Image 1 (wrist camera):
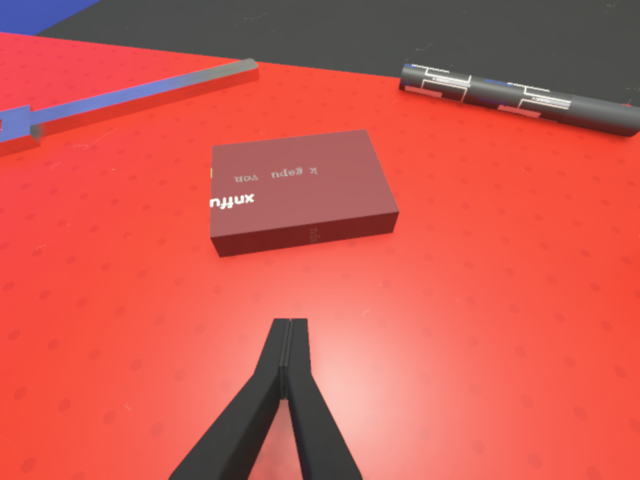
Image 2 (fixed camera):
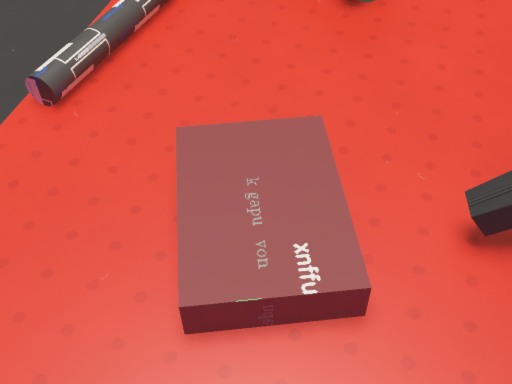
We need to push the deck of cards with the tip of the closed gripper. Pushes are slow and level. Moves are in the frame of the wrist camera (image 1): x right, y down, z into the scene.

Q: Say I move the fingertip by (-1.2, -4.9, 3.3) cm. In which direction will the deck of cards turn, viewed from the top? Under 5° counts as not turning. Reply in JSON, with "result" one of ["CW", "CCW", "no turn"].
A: {"result": "CW"}

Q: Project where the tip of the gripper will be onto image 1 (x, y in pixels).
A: (271, 205)

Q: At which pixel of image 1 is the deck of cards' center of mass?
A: (299, 187)

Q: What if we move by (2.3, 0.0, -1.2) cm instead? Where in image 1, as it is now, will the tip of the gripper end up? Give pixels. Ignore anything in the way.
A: (360, 343)

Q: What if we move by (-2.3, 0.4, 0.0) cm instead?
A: (225, 343)
